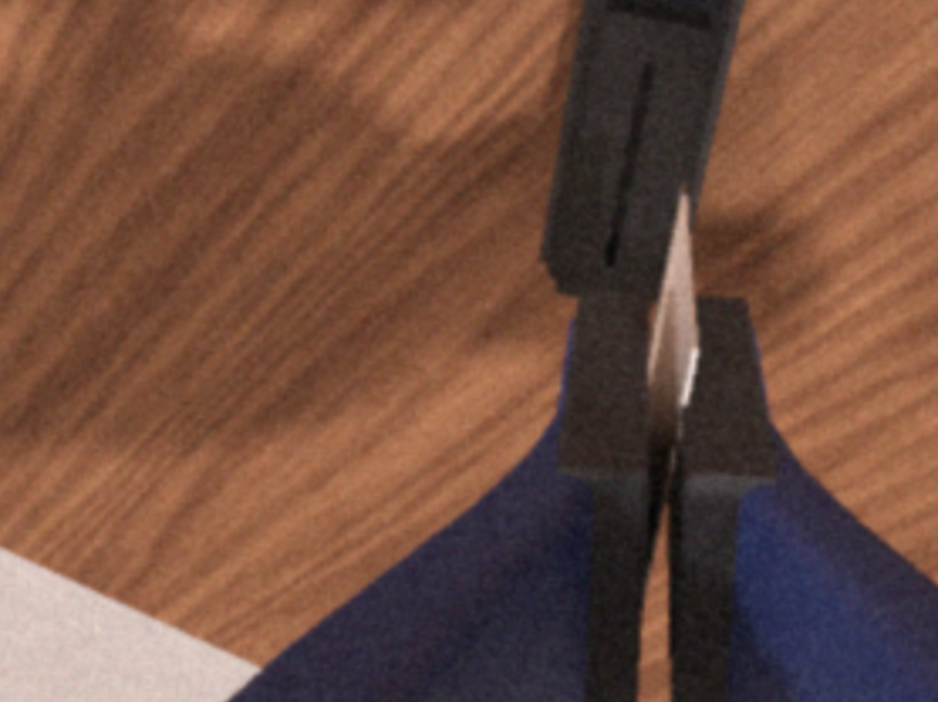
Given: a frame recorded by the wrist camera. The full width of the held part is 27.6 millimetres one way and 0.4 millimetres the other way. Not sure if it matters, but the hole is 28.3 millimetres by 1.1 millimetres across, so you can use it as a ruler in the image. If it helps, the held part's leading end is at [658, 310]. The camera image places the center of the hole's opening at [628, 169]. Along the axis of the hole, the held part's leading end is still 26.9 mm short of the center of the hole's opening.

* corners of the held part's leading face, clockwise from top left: [680, 188], [684, 189], [637, 426], [633, 425]
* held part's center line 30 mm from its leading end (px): [660, 462]
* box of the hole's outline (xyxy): [604, 64, 653, 267]
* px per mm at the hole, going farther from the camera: 7.3
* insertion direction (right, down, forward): [0.12, -0.42, 0.90]
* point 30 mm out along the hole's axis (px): [593, 316]
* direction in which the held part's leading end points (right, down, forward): [0.02, -0.23, 0.97]
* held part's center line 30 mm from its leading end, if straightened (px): [623, 524]
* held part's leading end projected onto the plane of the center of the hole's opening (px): [680, 178]
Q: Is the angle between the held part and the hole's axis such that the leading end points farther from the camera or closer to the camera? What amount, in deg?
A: farther, 12°
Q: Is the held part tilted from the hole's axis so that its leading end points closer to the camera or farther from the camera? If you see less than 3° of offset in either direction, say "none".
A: farther
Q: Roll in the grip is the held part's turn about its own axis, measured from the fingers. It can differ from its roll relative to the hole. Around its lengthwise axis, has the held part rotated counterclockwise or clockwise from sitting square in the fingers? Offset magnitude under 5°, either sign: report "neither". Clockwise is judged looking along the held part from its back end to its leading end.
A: clockwise
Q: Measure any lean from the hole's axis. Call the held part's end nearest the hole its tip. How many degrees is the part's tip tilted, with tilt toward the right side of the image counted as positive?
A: -4°
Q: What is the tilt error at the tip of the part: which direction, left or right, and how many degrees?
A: Left, 4°
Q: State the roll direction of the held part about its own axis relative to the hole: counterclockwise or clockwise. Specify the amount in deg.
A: counterclockwise, 1°
